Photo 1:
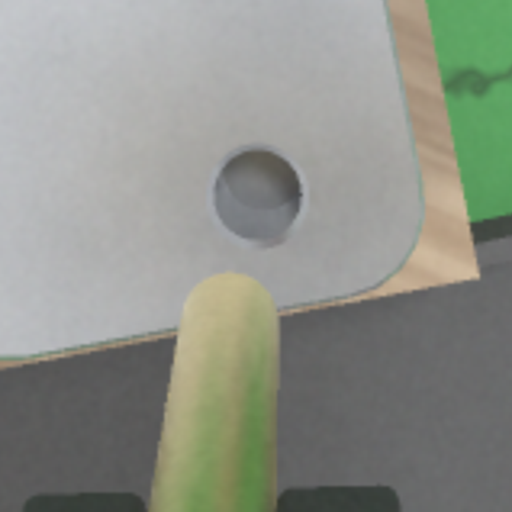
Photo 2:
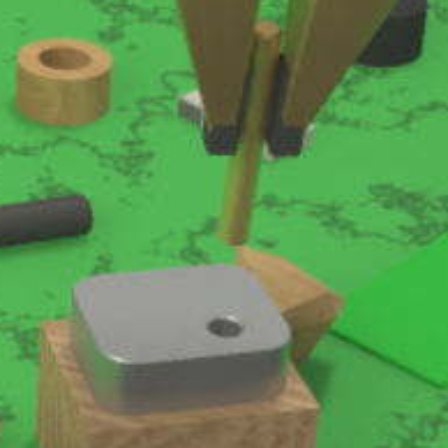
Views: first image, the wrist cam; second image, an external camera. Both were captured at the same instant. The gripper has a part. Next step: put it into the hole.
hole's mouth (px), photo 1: [257, 196]
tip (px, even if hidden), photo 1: [230, 316]
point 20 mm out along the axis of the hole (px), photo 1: [244, 252]
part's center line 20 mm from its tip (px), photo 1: [217, 462]
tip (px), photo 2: [232, 239]
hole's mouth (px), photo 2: [225, 326]
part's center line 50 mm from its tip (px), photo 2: [264, 42]
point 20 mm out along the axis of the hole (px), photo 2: [232, 248]
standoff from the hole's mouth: 24.3 mm
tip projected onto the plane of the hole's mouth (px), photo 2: [223, 334]
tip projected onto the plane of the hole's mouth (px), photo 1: [248, 236]
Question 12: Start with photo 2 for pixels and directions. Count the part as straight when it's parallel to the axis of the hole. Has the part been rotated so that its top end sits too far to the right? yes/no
yes
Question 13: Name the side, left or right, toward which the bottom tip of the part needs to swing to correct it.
right
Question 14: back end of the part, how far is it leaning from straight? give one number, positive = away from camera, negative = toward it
-7°
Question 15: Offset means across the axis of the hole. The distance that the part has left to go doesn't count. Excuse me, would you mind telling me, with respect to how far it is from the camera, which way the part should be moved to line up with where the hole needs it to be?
Farther from the camera
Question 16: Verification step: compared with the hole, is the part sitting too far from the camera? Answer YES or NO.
NO
